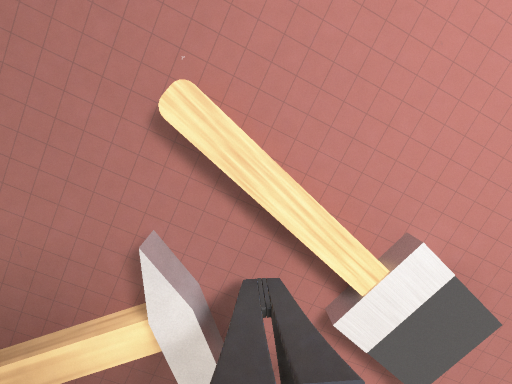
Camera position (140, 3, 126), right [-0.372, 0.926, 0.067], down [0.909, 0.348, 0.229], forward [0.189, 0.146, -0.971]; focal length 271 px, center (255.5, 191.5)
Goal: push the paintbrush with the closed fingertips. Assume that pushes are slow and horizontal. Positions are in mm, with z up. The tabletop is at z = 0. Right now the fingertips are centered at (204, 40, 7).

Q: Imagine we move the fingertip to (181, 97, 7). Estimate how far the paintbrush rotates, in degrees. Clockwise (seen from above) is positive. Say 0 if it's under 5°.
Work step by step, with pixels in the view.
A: The push goes from (261, 282) to (382, 277).
In the view, it goes mostly right.
The center of mass is at (367, 274).
The push's line passes through the center of mass.
Pushing right, through the center of mass, slides it with almost no turn.
Answer: 0
